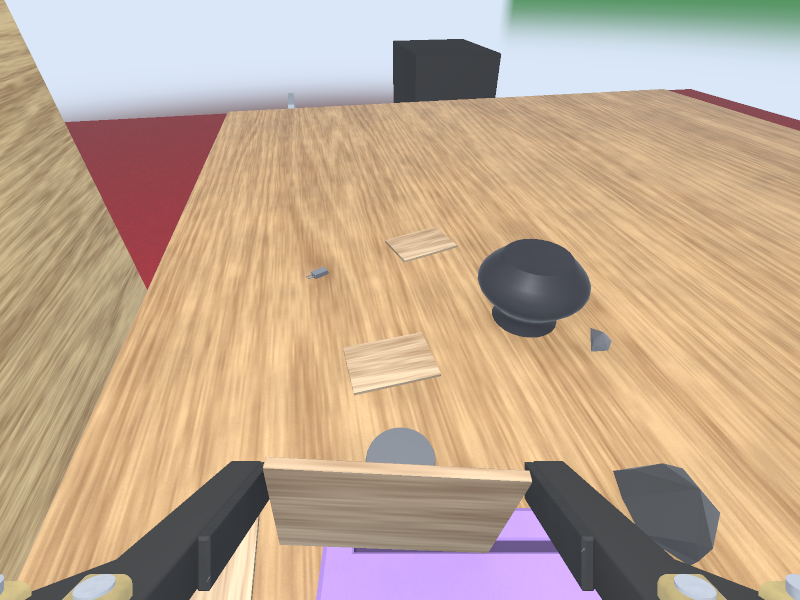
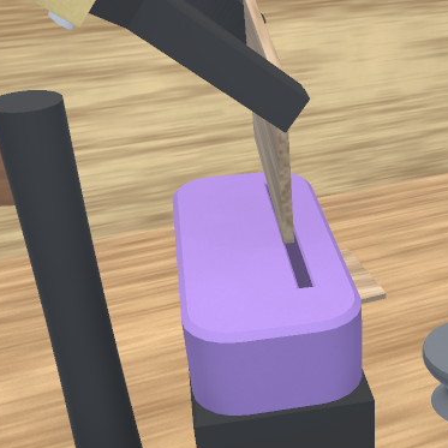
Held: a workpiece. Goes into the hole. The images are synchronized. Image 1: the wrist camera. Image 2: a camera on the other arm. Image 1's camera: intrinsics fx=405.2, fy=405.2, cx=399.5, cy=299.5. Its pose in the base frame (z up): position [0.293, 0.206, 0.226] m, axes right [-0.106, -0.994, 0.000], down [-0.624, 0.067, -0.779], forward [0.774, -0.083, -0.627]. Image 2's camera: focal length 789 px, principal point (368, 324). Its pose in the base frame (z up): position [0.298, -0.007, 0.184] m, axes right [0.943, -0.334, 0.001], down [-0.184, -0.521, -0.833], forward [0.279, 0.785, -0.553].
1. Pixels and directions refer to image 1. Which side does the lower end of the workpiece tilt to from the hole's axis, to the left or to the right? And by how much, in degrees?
5.8 degrees left
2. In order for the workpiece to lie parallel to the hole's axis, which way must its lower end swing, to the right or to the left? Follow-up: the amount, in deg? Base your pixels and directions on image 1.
5.8 degrees right
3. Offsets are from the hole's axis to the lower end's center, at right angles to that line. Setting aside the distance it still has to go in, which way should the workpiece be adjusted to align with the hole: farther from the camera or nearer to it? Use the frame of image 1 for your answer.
Farther
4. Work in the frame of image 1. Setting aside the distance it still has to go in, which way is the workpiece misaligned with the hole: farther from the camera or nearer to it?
Nearer
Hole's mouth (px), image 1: (456, 545)
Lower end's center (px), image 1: (385, 544)
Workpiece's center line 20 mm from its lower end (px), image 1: (391, 515)
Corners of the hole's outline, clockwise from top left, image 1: (354, 539), (557, 539), (560, 551), (353, 551)
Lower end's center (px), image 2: (272, 185)
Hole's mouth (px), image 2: (286, 227)
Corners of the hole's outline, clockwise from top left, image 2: (265, 182), (276, 181), (313, 285), (299, 287)
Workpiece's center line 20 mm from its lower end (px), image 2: (267, 121)
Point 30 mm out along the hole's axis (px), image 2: (279, 120)
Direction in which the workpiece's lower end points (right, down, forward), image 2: [-0.02, 0.77, 0.63]
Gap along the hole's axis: 0.0033 m
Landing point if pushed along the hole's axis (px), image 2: (272, 195)
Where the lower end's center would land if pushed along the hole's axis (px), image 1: (385, 548)
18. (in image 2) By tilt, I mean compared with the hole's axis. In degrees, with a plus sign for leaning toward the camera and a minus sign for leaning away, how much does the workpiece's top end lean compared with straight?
+5.8°
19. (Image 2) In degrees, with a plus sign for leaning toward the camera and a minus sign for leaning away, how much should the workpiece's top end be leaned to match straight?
-5.8°
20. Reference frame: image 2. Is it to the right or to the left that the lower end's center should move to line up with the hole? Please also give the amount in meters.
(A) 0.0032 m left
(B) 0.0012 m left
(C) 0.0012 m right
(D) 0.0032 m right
D
